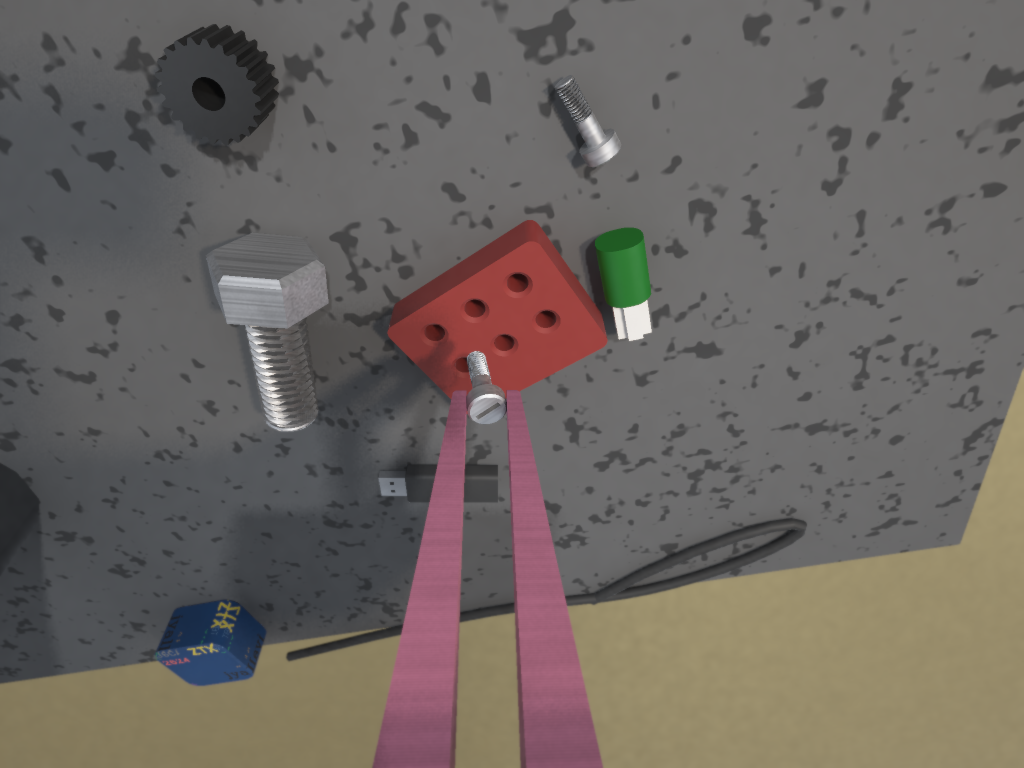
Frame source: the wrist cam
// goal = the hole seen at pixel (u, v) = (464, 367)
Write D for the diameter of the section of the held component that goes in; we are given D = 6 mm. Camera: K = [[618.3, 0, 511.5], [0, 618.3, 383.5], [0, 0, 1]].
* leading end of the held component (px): (475, 358)
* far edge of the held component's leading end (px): (475, 365)
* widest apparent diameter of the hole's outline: 20 px
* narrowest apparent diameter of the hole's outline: 15 px
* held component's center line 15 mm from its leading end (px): (483, 389)
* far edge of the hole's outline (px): (464, 375)
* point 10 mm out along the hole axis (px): (463, 385)
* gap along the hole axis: 21 mm
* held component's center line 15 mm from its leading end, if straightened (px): (474, 389)
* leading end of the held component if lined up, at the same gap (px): (461, 406)
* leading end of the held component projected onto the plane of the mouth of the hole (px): (477, 320)
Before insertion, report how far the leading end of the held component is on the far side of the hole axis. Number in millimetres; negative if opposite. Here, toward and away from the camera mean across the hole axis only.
-20
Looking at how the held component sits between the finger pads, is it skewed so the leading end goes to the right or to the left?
left
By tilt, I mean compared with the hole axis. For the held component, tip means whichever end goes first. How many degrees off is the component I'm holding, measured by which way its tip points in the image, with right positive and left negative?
-9.9°
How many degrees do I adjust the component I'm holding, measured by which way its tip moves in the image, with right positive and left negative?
9.9°
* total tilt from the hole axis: 9.9°
